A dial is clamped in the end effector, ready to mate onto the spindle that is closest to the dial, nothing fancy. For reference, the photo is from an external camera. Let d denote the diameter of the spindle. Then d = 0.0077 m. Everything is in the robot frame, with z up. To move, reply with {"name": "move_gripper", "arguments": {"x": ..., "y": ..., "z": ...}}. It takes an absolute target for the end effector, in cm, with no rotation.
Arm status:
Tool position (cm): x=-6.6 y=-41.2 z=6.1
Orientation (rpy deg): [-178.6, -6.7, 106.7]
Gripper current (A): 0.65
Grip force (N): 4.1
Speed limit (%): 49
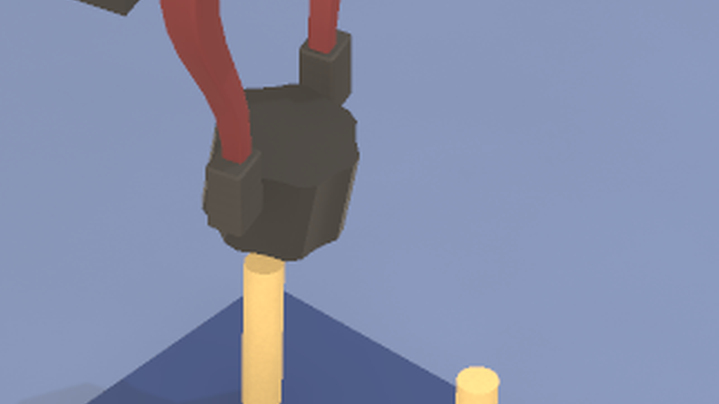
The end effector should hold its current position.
{"name": "move_gripper", "arguments": {"x": -6.6, "y": -41.2, "z": 6.1}}
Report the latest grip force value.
4.1 N
